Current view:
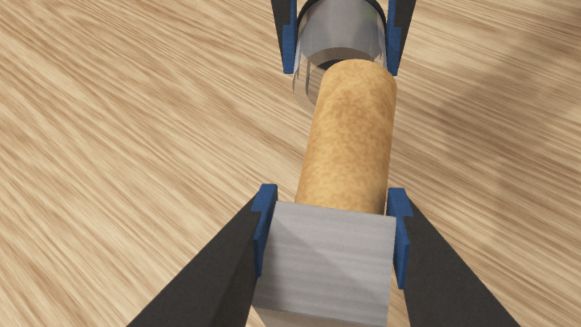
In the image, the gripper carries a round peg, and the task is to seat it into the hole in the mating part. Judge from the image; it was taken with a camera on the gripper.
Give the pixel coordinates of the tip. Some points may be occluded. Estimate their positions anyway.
(358, 88)

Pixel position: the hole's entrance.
(339, 88)

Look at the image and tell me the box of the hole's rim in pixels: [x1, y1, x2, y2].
[305, 59, 374, 114]

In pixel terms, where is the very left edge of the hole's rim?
(305, 89)

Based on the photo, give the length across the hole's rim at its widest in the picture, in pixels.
70 px

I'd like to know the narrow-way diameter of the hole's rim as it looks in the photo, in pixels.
55 px

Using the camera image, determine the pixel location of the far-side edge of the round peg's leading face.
(358, 114)

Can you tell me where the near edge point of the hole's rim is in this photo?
(339, 59)

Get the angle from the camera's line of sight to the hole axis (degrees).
40.6°

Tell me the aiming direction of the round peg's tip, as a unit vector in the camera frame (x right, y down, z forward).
[0.16, -0.87, 0.46]

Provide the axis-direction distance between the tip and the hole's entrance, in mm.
14.3 mm

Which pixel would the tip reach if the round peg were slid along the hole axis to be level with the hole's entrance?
(358, 66)

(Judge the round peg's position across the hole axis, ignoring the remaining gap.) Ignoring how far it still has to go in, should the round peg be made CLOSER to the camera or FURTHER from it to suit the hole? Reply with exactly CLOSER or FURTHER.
FURTHER
